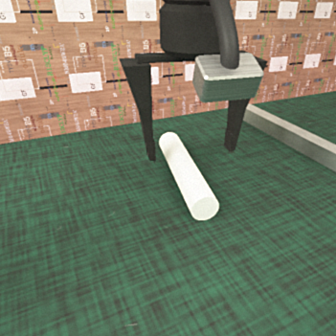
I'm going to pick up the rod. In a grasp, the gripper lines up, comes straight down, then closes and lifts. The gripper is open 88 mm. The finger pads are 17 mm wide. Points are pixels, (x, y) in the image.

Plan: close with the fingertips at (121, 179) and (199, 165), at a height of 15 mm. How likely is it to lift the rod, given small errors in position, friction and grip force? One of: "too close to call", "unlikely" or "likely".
too close to call
